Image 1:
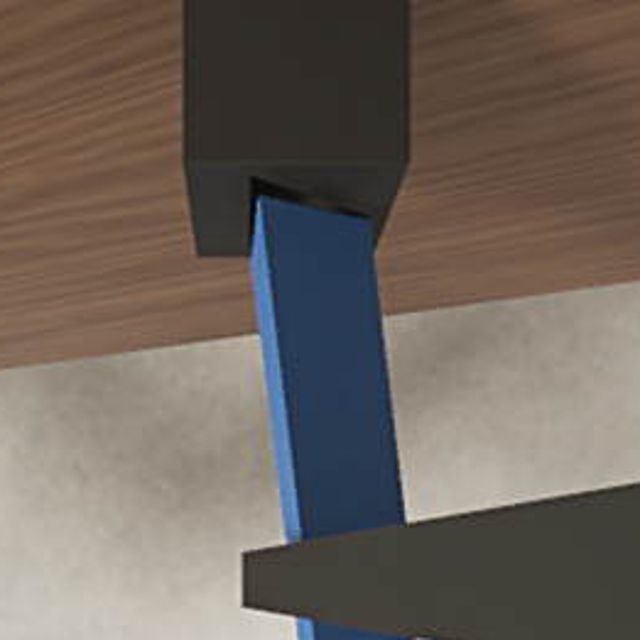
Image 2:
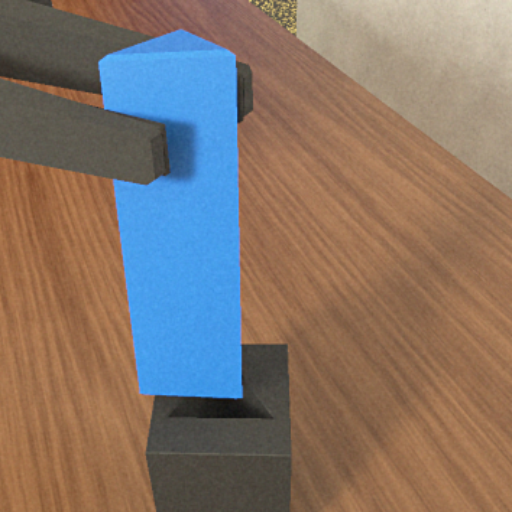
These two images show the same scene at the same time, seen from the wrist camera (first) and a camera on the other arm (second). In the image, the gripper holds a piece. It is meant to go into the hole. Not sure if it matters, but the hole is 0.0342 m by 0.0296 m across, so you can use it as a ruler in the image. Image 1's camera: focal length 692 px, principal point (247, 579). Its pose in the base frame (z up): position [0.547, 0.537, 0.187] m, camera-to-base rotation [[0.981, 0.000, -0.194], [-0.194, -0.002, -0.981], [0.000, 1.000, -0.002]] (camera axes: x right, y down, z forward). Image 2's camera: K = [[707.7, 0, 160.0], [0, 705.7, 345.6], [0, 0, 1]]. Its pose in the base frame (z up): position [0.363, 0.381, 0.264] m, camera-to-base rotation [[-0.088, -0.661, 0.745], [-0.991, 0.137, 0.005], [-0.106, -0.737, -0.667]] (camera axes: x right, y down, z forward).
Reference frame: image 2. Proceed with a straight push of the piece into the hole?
No. Swing the piece's rear end 7 deg toward the camera, pivoting on its leading end. Roll it 2 deg counterclockwise, as seen from its rear end. Move the piece 8.3 mm right and 1.2 mm toward the camera. Then push it straight in.
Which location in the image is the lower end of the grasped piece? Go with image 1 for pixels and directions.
(292, 224)
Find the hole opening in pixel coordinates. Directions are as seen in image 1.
(289, 216)
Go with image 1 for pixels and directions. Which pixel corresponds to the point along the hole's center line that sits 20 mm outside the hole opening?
(289, 296)
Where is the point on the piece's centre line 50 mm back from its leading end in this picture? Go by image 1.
(318, 431)
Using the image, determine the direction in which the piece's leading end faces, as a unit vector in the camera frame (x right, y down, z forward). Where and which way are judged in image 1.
[-0.12, -0.99, -0.01]
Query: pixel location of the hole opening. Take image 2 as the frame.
(221, 394)
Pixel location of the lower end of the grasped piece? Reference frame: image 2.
(194, 380)
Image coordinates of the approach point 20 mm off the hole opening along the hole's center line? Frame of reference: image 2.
(217, 350)
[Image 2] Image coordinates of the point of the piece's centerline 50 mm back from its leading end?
(185, 242)
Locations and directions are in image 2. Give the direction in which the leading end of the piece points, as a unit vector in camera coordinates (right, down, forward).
[0.08, 0.81, 0.57]
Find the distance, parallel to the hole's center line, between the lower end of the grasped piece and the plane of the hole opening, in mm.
6.3 mm
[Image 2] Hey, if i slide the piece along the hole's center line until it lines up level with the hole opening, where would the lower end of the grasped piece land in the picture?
(195, 394)
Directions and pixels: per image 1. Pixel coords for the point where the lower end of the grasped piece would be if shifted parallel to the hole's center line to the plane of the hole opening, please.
(292, 198)
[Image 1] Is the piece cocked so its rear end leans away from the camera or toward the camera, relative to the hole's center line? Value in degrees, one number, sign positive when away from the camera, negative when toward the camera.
1
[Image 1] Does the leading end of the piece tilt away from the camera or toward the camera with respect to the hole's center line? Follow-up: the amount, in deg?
Toward, 1 deg
